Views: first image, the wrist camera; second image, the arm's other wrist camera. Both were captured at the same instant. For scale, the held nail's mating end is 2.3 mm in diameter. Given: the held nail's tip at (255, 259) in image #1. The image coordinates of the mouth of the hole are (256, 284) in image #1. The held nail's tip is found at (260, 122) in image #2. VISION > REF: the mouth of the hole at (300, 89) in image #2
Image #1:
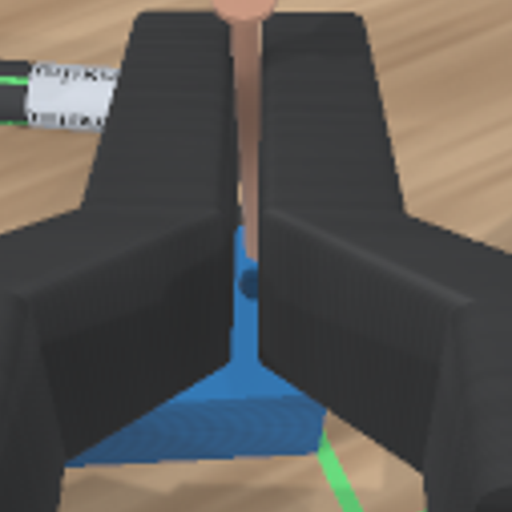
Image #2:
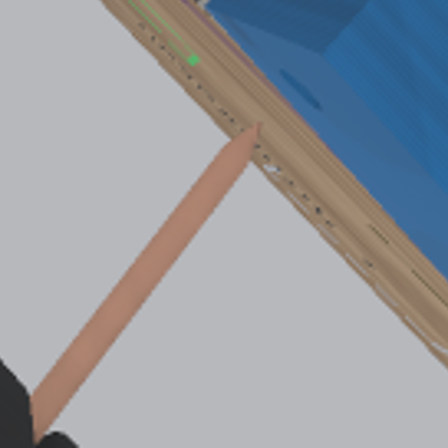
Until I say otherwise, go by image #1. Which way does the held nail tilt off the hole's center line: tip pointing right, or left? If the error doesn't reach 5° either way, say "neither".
neither

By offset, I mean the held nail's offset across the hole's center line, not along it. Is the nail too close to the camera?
No.

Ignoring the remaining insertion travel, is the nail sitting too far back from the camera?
Yes.

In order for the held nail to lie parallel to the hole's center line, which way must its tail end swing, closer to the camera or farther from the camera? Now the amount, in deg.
Farther, 5.0°

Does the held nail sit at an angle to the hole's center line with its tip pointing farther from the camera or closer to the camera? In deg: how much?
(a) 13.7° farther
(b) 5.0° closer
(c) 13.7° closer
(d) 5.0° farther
d
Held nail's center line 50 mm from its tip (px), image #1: (246, 62)
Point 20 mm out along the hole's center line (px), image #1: (257, 211)
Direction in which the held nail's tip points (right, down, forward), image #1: [0.05, 0.54, 0.84]
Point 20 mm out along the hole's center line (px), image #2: (140, 269)
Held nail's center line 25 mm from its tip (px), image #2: (69, 373)
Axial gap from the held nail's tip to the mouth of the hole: 4.3 mm
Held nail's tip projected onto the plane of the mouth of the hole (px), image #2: (293, 86)
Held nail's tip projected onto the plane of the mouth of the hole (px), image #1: (254, 274)

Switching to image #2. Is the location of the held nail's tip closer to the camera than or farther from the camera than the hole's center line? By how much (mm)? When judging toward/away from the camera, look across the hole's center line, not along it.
Farther, 1.2 mm
